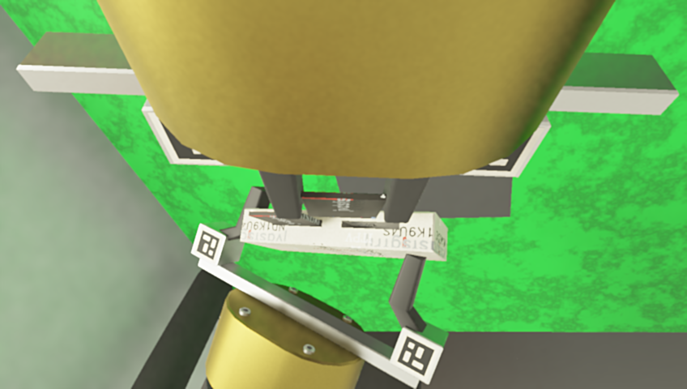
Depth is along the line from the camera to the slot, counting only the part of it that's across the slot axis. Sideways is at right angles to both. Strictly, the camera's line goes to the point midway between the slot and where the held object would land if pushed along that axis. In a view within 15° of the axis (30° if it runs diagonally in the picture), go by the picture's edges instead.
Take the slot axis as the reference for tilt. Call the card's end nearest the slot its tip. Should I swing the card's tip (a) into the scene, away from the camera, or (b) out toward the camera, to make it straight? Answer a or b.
b
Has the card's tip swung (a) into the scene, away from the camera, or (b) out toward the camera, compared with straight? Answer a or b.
a
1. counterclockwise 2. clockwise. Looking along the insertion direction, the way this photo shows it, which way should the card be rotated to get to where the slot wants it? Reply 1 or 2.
2
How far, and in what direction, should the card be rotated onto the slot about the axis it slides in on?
3.2 degrees clockwise
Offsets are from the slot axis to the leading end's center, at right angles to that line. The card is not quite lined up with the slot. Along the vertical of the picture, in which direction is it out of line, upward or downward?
Downward
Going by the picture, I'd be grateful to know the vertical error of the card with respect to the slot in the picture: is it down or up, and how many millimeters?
Down, 1.6 mm
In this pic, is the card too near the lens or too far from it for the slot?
Too far
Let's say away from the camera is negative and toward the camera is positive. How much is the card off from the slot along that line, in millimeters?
-2.8 mm
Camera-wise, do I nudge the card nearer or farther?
nearer
